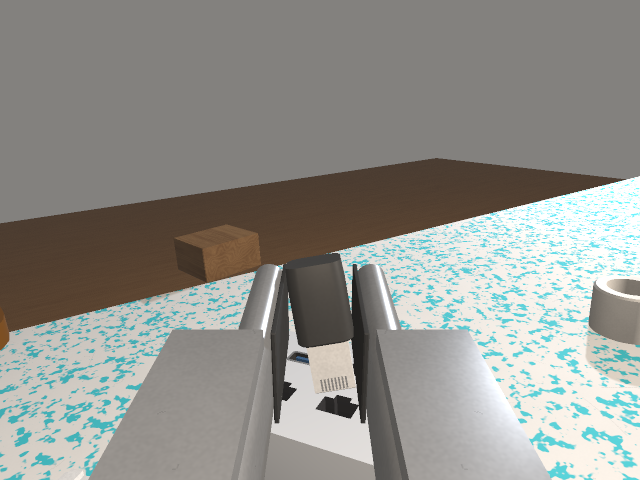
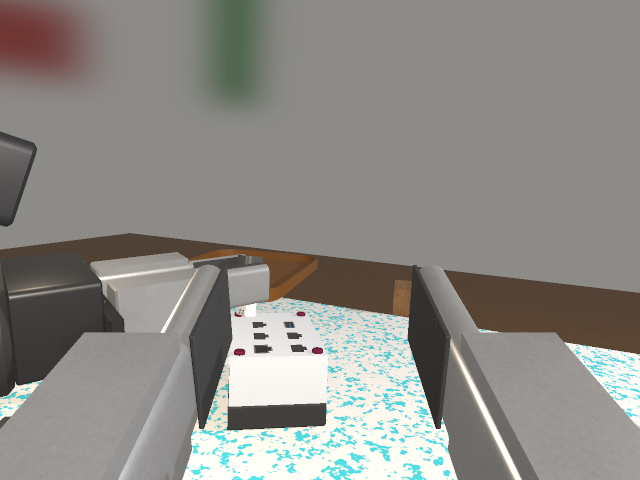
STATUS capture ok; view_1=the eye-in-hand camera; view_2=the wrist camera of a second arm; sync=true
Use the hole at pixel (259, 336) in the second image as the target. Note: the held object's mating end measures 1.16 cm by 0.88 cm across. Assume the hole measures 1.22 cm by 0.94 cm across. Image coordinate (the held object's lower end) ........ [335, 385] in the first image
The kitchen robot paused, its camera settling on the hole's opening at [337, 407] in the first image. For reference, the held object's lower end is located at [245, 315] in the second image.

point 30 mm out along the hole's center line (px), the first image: [333, 322]
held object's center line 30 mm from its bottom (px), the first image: [317, 285]
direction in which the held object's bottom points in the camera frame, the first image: [0.17, 0.97, 0.16]
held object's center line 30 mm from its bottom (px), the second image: [249, 267]
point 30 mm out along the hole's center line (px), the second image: [260, 290]
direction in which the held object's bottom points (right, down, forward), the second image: [-0.08, 1.00, -0.04]
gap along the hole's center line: 1.51 cm
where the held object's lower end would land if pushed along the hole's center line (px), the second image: [244, 338]
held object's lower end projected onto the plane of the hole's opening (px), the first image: [337, 429]
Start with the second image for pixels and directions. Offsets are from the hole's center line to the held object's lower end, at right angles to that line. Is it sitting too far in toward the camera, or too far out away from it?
Too far in toward the camera
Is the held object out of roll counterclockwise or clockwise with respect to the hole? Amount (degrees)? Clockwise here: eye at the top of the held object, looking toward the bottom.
counterclockwise, 26.3°
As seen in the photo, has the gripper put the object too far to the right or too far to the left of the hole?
It has put it too far to the left.
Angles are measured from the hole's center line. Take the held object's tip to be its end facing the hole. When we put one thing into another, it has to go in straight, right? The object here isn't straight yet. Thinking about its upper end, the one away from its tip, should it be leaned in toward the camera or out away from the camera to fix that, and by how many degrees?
In toward the camera, 9.8 degrees.
